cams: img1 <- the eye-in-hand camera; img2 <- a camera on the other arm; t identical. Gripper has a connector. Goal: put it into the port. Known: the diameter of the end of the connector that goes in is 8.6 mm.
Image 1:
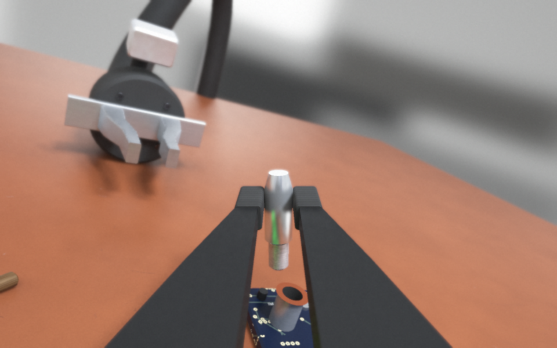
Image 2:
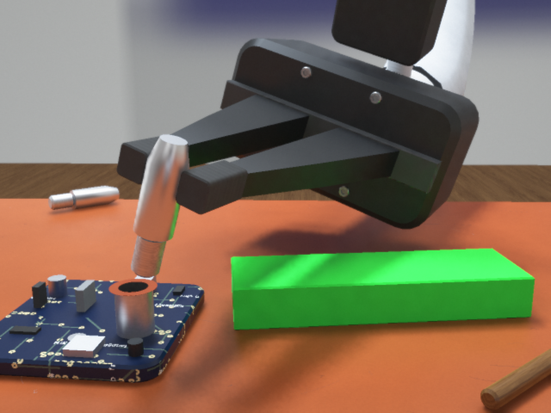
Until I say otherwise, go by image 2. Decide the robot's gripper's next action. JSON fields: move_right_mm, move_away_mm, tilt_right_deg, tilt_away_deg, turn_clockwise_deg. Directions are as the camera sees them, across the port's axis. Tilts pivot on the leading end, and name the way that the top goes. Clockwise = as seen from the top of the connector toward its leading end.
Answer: {"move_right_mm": -3.6, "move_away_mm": 9.4, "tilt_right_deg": -13, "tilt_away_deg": 12, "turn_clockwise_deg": 0}
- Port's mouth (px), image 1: (292, 293)
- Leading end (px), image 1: (278, 266)
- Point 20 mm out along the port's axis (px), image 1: (307, 254)
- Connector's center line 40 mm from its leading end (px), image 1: (278, 179)
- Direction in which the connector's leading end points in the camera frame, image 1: [0.00, 0.96, 0.29]
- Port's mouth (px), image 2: (133, 286)
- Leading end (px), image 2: (144, 272)
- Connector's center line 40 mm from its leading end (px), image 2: (171, 149)
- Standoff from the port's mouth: 7.8 mm
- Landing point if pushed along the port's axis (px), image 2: (145, 296)
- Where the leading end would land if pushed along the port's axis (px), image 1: (273, 281)
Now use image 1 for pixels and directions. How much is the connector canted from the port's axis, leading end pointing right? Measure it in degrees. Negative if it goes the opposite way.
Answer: 17.2
